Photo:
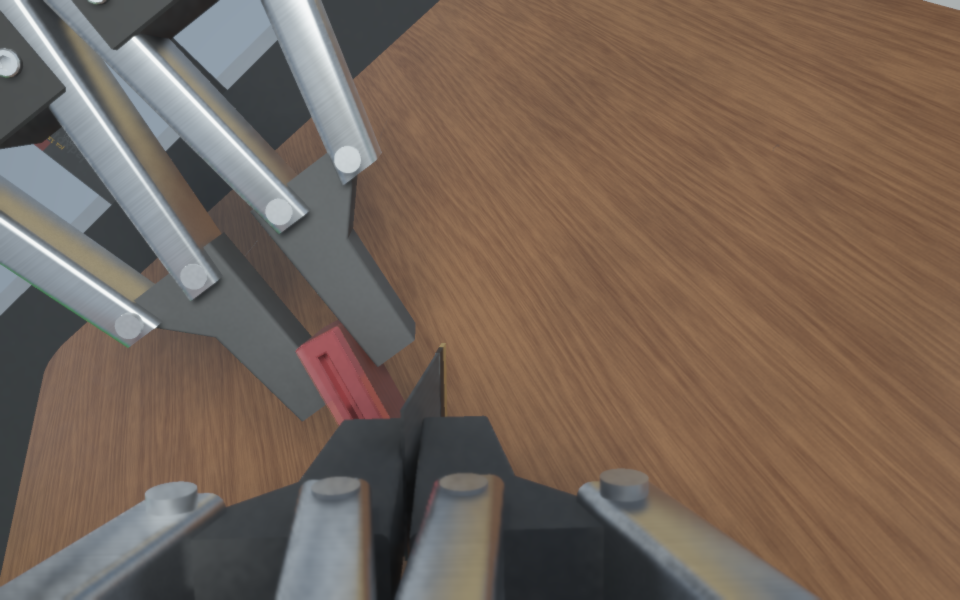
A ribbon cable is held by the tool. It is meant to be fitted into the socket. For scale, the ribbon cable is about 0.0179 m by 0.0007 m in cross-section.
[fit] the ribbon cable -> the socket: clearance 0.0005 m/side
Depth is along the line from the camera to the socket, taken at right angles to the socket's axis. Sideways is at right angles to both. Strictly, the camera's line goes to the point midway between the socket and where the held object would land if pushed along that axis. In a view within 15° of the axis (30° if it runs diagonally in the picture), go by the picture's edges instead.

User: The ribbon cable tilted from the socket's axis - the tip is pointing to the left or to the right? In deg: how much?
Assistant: Right, 3°
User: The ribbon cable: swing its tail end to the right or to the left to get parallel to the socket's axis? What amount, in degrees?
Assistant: Right, 3°
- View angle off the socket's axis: 17°
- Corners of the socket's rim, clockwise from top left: [317, 357], [325, 353], [378, 446], [370, 450]
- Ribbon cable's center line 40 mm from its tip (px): [413, 465]
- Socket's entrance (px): [348, 402]
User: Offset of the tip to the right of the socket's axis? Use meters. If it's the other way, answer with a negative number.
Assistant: 0.0148
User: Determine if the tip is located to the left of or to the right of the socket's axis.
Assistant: Right
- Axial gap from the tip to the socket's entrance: 0.0016 m
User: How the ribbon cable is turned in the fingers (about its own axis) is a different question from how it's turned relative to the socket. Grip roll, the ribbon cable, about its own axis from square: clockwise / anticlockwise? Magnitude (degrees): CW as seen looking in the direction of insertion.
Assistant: 0°
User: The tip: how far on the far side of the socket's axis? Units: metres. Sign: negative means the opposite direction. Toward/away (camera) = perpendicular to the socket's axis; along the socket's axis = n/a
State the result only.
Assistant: -0.0085
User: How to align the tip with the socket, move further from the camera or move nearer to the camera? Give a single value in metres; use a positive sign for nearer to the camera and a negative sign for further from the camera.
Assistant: -0.0085
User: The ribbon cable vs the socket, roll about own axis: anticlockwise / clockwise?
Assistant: Clockwise
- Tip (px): [444, 394]
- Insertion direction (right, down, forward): [0.01, -0.13, 0.99]
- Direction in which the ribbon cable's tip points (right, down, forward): [0.06, -0.11, 0.99]
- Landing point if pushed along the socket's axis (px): [445, 392]
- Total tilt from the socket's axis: 3°
